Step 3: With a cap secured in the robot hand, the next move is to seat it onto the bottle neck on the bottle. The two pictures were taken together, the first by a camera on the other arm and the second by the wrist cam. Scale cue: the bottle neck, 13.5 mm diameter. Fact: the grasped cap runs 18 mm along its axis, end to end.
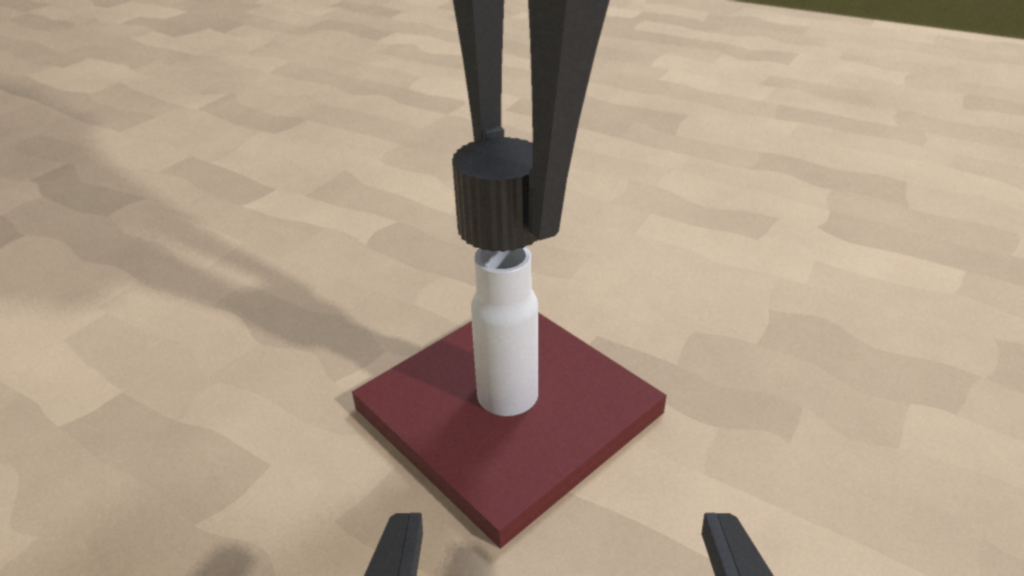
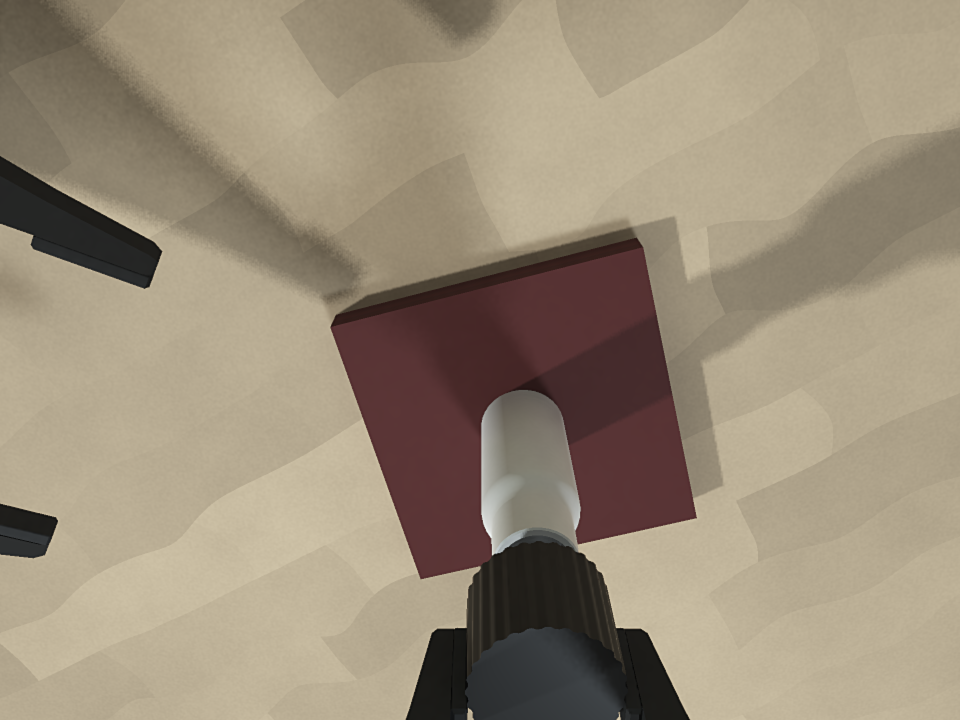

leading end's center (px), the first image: [501, 226]
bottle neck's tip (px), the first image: [502, 255]
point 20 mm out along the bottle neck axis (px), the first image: [499, 180]
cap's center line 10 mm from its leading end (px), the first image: [500, 188]
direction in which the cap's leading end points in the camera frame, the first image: [0.02, 0.80, 0.60]
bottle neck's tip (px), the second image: [536, 565]
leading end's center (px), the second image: [537, 600]
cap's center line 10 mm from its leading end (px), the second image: [542, 649]
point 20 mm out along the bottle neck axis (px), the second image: [545, 659]
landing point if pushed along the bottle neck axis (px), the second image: [534, 565]
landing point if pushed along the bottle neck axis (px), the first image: [502, 256]

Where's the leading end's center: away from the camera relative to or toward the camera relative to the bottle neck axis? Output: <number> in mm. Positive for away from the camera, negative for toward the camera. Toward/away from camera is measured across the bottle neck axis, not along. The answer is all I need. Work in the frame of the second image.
-0.2
